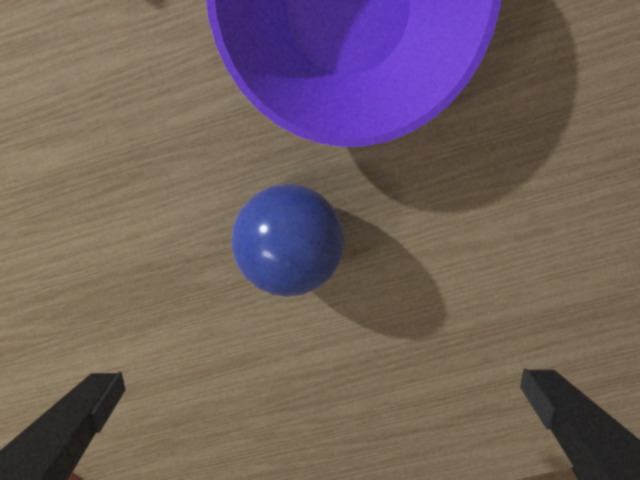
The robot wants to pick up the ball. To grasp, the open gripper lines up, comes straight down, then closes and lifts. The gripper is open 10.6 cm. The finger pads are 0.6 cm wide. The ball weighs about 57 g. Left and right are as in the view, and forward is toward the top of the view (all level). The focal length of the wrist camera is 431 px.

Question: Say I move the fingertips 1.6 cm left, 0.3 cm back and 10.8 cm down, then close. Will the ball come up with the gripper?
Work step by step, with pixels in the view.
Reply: Open fingertips: [183, 242] and [395, 240]
Their height above the table: 3.1 cm
Way in: clear.
The fingers overlap it by 2.6 cm from their tips.
Width at the pads: 5.6 cm
Once gripped, the pads press on it about 10° from head-on.
Weight: about 57 g
Center of mass: [288, 240], 0.1 cm horizontally from the middle of where it's gripped
The pads can hold that.
Answer: Yes.

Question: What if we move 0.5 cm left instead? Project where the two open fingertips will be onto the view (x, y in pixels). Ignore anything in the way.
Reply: [106, 380] and [503, 377]
